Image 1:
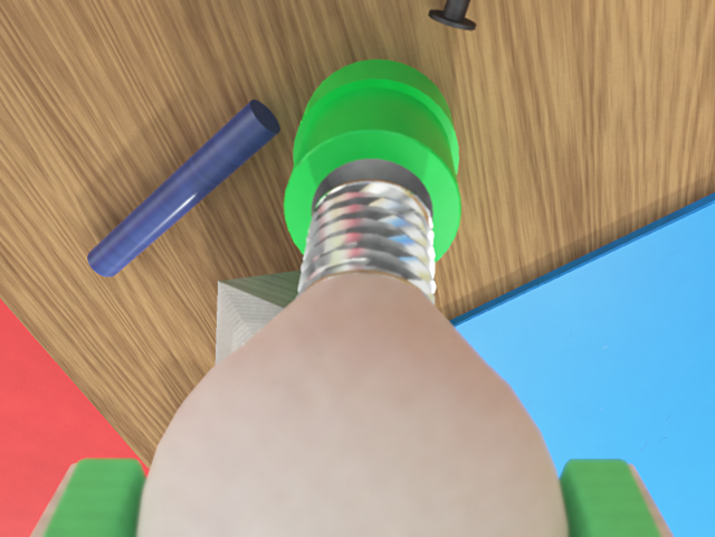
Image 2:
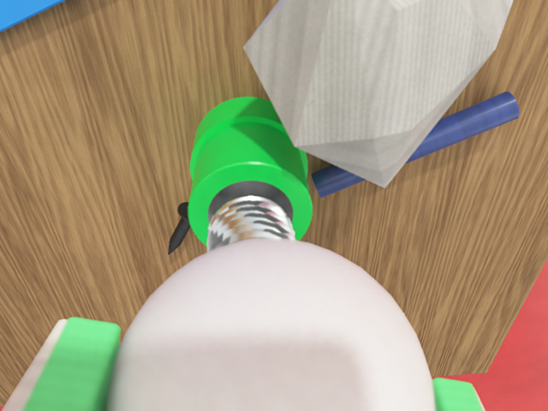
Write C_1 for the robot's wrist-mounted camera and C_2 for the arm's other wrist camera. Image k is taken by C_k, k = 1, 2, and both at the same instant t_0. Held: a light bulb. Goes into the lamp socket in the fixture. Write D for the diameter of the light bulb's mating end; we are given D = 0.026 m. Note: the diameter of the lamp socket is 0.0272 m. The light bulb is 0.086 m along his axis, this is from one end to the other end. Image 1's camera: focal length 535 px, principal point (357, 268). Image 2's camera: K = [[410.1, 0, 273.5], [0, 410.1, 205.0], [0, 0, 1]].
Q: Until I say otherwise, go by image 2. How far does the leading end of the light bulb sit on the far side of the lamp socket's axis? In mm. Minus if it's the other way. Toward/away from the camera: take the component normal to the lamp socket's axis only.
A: +1
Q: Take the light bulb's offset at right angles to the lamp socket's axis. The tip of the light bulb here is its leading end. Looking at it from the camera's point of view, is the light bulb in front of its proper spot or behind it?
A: behind
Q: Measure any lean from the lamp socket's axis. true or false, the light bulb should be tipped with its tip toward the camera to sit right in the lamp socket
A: true
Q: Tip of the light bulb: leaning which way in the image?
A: Left
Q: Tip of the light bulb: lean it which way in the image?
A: Right
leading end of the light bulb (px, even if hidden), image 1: (370, 224)
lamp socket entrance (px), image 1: (371, 215)
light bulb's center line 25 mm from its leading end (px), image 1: (365, 318)
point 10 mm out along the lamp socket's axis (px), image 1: (370, 240)
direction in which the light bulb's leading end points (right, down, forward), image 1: [0.06, -0.73, 0.68]
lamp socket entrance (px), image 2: (250, 216)
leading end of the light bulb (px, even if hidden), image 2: (250, 231)
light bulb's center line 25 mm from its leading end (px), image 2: (256, 280)
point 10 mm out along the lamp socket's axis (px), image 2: (251, 237)
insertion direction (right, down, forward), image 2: [-0.06, -0.60, 0.80]
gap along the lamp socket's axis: 6 mm
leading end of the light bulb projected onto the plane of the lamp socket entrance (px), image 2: (249, 219)
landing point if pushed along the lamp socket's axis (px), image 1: (371, 210)
